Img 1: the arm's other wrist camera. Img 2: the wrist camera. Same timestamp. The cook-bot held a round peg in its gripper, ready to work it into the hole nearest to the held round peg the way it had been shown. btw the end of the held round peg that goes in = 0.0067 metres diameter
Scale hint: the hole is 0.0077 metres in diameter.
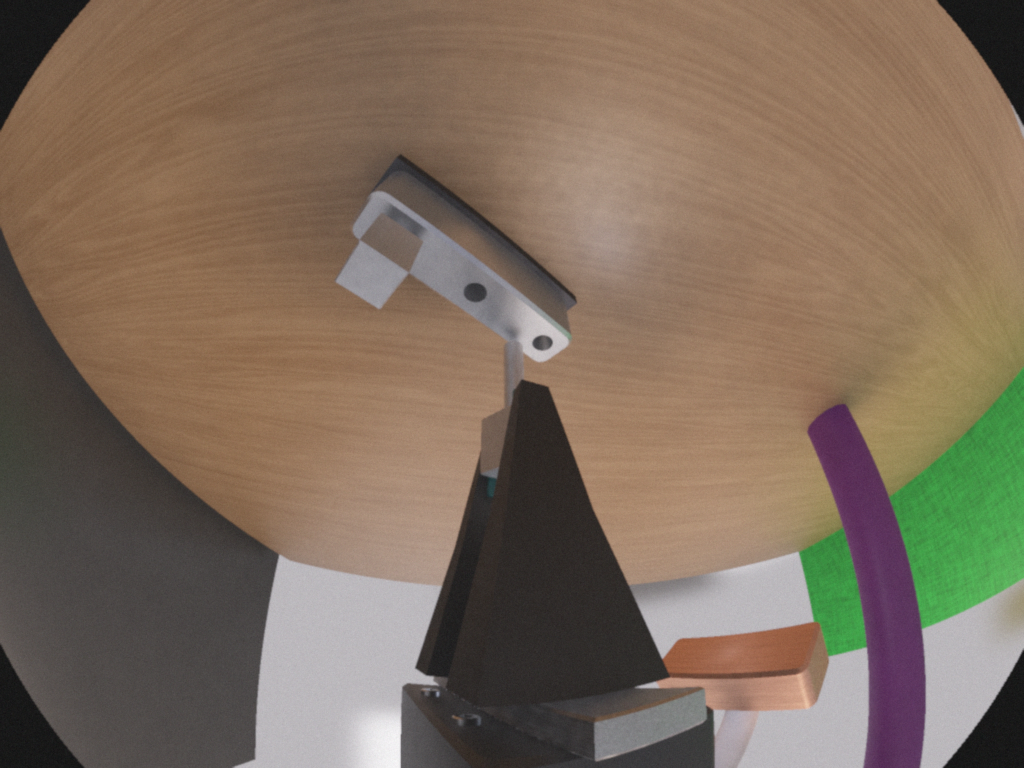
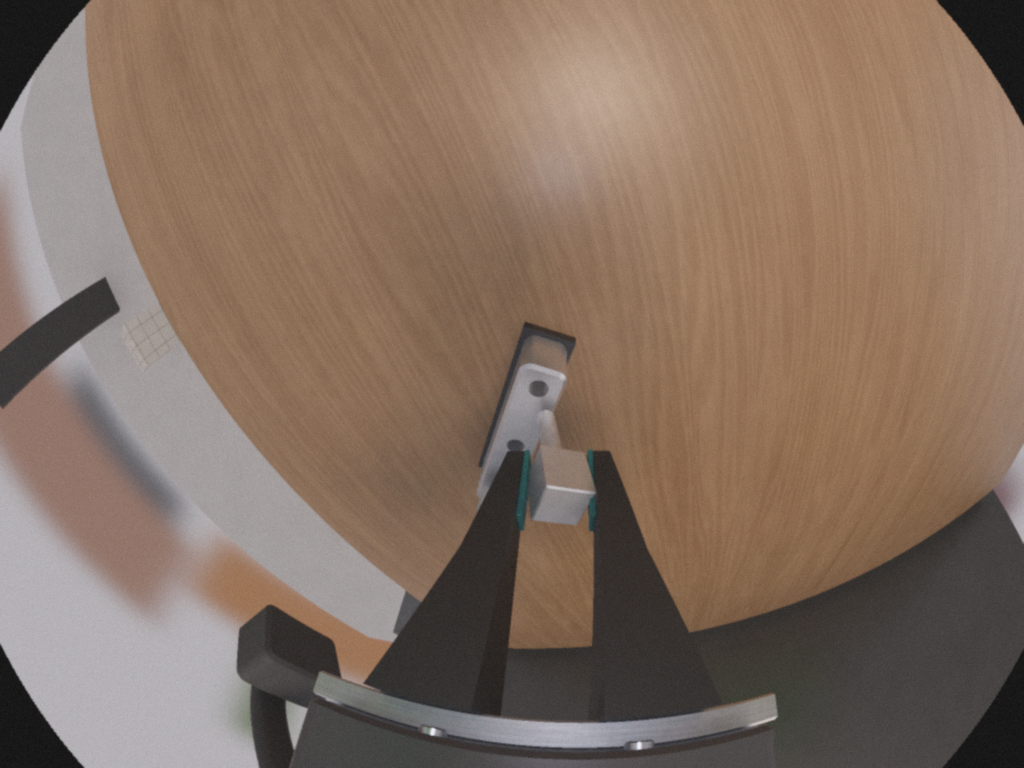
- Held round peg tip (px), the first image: (513, 344)
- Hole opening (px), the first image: (542, 343)
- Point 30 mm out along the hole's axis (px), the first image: (547, 409)
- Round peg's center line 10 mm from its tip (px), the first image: (513, 368)
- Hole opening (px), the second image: (538, 388)
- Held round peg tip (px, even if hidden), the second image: (545, 416)
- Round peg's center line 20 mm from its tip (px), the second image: (551, 449)
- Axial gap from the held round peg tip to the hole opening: 0.0032 m
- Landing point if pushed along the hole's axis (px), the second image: (545, 411)
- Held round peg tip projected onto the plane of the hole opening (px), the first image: (513, 338)
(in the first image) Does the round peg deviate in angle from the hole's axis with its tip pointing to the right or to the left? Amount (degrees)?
0°
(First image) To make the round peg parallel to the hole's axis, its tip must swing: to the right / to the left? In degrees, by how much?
0°
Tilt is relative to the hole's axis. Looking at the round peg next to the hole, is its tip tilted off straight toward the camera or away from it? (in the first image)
Its tip is tilted off toward the camera.
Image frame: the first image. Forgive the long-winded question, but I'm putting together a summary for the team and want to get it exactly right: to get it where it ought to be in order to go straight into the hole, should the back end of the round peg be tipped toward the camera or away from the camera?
Toward
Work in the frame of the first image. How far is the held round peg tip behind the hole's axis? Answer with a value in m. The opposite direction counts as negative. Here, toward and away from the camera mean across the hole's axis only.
-0.0027
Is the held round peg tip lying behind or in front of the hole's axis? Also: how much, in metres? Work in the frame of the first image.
0.0027 m in front
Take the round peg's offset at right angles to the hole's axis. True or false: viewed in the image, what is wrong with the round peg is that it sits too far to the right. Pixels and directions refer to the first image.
False
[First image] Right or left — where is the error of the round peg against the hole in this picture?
Left
